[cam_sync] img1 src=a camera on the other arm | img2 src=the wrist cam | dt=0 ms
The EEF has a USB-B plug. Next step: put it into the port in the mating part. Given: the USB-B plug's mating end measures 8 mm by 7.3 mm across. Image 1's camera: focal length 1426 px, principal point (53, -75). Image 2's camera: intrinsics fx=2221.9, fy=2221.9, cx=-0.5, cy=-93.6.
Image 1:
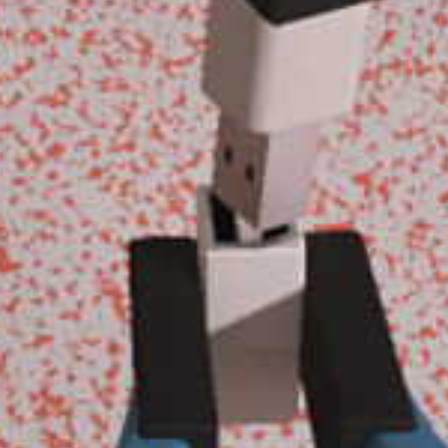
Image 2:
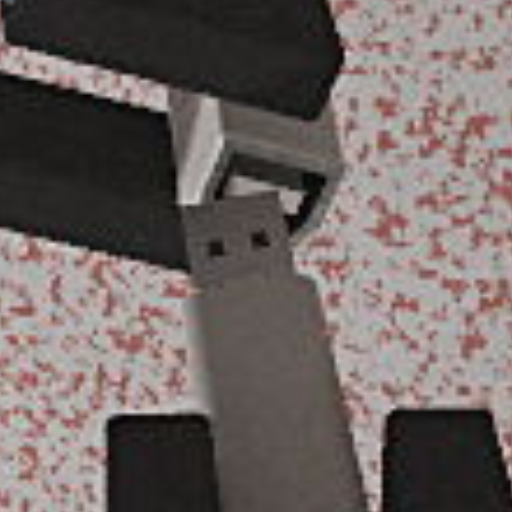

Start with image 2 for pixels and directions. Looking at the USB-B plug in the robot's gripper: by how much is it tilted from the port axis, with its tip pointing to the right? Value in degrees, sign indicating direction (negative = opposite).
-1
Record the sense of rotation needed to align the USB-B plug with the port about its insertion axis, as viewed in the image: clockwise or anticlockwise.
clockwise
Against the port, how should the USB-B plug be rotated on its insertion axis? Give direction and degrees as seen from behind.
Clockwise 30°
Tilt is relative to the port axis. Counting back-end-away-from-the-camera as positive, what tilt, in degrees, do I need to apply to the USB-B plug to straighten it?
-7 degrees
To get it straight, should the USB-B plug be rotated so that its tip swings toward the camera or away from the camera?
Away from the camera
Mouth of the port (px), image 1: (248, 215)
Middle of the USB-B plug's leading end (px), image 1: (262, 204)
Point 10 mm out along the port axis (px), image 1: (249, 137)
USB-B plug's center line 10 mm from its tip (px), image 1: (273, 117)
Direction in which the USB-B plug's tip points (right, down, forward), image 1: [-0.05, 0.92, 0.39]
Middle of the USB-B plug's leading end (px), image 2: (235, 228)
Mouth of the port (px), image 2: (264, 200)
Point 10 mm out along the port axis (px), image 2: (278, 273)
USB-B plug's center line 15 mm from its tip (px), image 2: (261, 363)
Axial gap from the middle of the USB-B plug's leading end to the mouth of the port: 3.5 mm
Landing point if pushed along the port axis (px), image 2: (231, 202)
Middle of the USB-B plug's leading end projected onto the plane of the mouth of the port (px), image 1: (262, 231)
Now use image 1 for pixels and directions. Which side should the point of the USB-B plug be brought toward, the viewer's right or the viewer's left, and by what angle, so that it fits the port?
The viewer's right, 5°
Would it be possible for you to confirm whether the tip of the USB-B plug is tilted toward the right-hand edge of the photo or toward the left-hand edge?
It is tilted toward the left-hand edge.
